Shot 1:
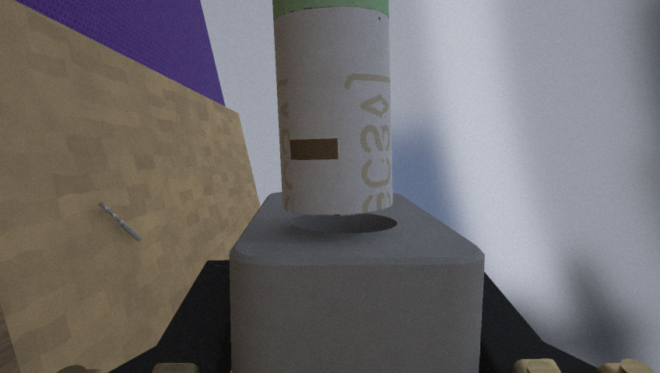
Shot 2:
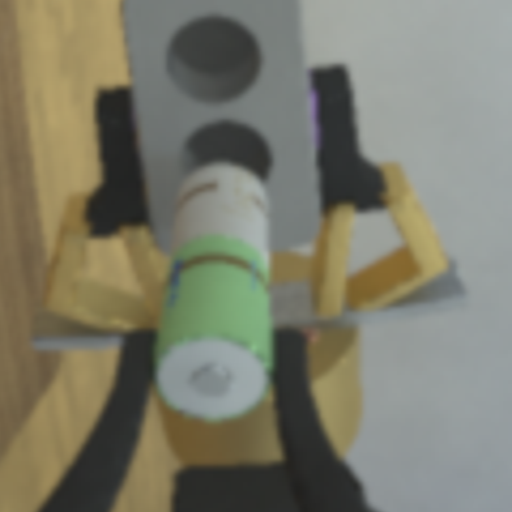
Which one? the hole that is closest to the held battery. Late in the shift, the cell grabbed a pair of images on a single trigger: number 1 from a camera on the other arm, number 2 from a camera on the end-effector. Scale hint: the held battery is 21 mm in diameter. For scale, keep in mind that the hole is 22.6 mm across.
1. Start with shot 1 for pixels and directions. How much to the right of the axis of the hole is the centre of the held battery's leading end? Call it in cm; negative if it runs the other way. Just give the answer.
-0.1
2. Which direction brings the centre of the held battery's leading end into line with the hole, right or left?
Right
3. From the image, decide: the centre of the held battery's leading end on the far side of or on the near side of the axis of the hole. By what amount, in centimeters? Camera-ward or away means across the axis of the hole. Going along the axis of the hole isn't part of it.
Near side, 0.9 cm
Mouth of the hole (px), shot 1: (343, 221)
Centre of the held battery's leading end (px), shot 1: (337, 206)
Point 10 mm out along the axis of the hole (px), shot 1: (344, 174)
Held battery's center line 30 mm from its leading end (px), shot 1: (331, 45)
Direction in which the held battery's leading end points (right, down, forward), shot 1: [0.04, 0.99, 0.12]
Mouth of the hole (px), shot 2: (225, 161)
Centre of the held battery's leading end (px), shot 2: (222, 201)
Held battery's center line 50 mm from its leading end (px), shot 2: (215, 318)
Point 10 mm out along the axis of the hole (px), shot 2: (226, 179)
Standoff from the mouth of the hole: 0.5 cm
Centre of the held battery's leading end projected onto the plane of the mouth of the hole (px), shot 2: (221, 192)
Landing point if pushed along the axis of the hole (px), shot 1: (337, 230)
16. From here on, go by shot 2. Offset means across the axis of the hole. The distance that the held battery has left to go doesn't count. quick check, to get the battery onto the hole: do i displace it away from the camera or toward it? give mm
toward the camera, 9 mm
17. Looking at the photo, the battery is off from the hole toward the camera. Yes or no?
No
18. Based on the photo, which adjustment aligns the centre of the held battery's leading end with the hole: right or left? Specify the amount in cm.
Right, 0.1 cm
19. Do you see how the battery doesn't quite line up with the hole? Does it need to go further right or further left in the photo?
It needs to go further right.
